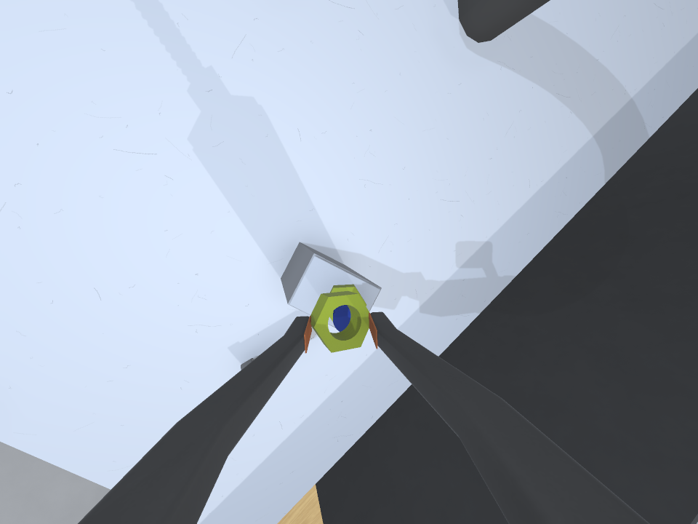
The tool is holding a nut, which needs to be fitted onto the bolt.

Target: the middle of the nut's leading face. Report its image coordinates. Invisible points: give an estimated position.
[335, 316]
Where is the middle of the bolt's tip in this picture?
[347, 320]
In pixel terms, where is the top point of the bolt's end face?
[347, 306]
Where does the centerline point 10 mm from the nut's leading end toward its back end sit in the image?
[341, 320]
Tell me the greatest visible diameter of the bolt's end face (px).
27
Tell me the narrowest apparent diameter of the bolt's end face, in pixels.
26
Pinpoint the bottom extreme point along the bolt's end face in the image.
[347, 333]
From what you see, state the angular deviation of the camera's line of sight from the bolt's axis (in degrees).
16
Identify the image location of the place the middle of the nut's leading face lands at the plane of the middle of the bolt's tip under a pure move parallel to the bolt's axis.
[335, 314]
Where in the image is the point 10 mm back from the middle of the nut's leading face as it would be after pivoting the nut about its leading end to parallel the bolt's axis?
[335, 321]
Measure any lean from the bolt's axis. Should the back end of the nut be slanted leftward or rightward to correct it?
It should be slanted leftward.
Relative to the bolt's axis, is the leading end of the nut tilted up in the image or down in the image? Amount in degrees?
2° down
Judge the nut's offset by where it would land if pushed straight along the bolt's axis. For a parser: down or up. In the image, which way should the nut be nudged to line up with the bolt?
down
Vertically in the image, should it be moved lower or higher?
Lower
